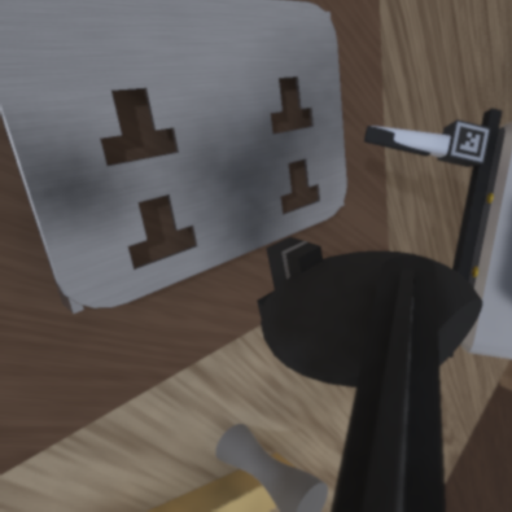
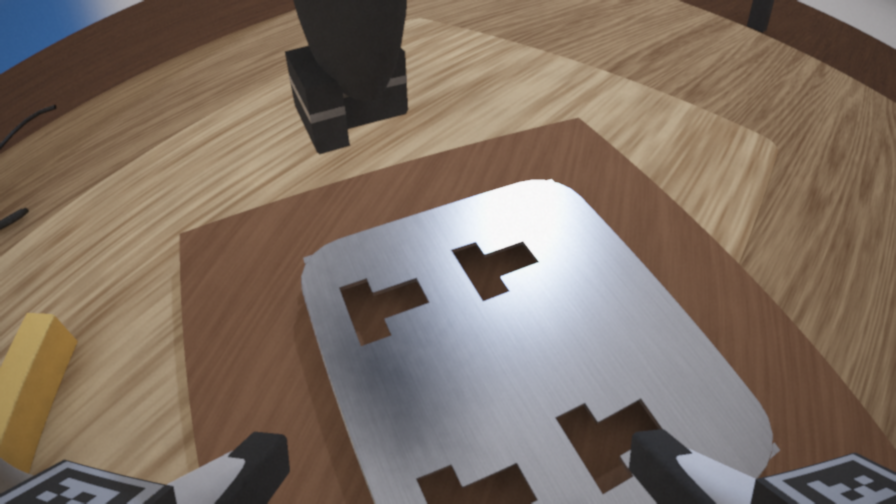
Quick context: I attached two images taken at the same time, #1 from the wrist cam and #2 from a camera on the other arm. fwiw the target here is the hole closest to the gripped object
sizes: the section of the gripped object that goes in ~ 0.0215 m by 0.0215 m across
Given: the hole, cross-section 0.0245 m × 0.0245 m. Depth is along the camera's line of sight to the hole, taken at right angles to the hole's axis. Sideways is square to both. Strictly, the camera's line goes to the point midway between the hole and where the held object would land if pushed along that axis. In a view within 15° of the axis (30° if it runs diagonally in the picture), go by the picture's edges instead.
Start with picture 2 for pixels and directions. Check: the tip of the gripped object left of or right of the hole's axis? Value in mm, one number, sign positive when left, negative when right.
-0.4
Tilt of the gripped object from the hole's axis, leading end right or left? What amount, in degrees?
2° left
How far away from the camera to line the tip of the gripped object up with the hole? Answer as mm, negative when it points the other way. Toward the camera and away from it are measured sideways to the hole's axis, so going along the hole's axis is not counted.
+3.4
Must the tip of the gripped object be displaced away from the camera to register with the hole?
yes
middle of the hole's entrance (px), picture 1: (160, 228)
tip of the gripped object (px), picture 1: (282, 273)
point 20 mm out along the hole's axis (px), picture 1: (189, 240)
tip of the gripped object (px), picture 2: (354, 118)
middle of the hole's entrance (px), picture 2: (386, 302)
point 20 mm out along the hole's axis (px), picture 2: (377, 258)
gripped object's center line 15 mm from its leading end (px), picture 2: (346, 52)
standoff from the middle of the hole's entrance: 66.8 mm
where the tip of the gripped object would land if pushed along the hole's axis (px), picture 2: (389, 310)
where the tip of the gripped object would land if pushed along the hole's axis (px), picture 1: (170, 226)
